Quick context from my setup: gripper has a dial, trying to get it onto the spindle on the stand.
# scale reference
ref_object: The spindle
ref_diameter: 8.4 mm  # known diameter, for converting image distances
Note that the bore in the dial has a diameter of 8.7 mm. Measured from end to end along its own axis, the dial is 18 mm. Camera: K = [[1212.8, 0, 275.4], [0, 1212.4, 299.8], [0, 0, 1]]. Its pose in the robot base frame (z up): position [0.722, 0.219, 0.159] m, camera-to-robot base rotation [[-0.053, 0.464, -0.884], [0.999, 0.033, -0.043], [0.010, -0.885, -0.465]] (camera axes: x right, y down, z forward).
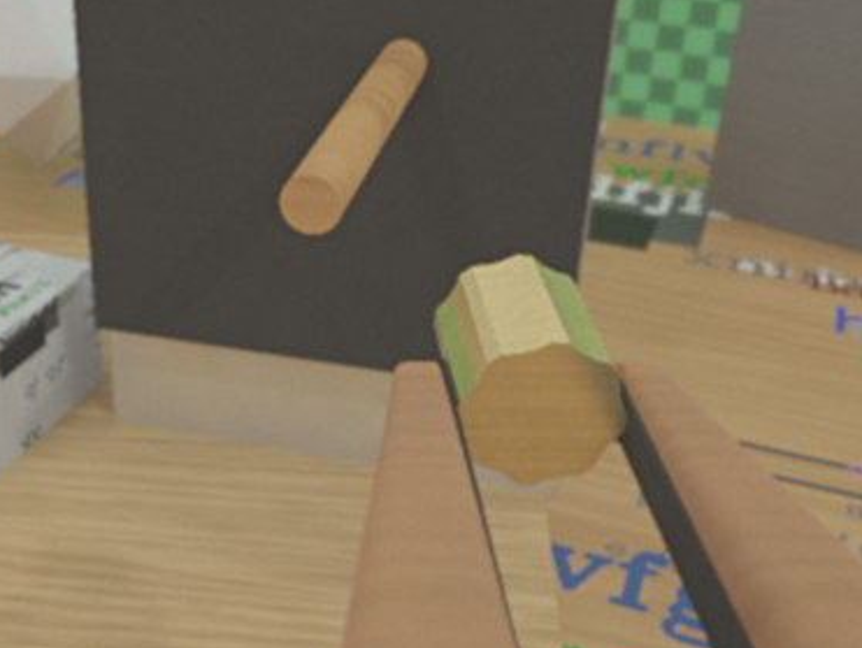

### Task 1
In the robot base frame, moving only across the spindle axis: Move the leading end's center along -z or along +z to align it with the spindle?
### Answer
-z
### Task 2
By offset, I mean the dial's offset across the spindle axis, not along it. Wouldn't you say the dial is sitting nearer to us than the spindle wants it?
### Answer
Yes
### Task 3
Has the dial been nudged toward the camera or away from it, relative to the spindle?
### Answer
Toward it
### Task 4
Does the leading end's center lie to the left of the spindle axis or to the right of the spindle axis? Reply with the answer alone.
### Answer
right
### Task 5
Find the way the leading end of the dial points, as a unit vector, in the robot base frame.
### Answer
[-1.00, -0.06, 0.00]
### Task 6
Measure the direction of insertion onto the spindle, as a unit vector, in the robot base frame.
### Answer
[-0.98, 0.22, 0.00]
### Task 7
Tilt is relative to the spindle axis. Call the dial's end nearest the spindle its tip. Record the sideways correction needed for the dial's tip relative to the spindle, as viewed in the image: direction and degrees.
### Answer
Right, 15°
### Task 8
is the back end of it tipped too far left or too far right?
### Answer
right
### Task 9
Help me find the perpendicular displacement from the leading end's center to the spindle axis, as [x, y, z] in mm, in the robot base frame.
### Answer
[-6.4, -28.3, -3.2]
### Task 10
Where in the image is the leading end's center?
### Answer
(508, 321)
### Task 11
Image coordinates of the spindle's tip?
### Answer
(310, 205)
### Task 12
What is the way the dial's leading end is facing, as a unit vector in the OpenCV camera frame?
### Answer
[-0.01, -0.47, 0.88]
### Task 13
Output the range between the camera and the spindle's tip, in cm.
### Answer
16.1 cm
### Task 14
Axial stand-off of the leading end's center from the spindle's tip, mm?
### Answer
31.1 mm
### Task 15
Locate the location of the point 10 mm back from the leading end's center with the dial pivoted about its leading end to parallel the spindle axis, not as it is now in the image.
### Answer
(497, 369)
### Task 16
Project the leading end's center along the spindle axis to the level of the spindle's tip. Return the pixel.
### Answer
(535, 208)
